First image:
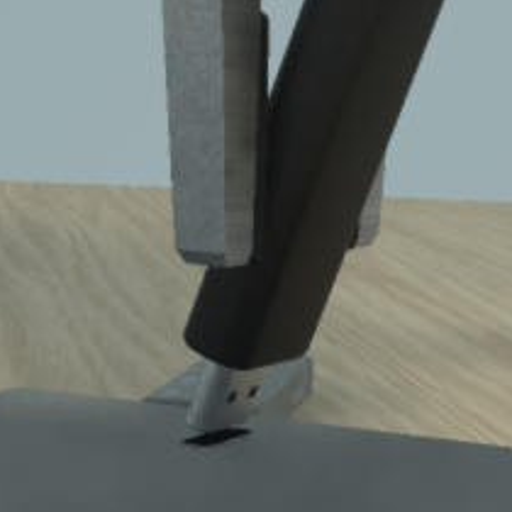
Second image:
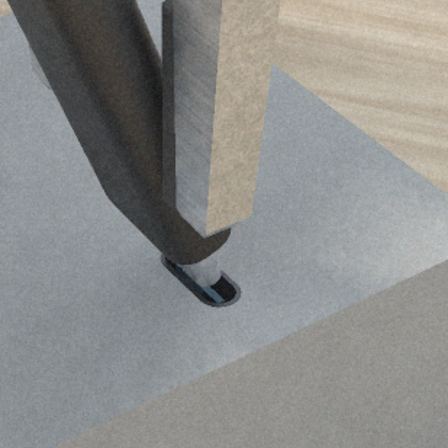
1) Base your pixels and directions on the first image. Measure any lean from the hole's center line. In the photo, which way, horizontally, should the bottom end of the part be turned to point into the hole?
Right

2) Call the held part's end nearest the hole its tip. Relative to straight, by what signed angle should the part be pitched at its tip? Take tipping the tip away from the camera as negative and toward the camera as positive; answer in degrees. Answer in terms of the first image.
+9.6°

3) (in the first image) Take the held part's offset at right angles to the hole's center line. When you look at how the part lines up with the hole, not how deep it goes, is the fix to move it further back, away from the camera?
Yes

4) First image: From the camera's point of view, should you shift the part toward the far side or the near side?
The far side
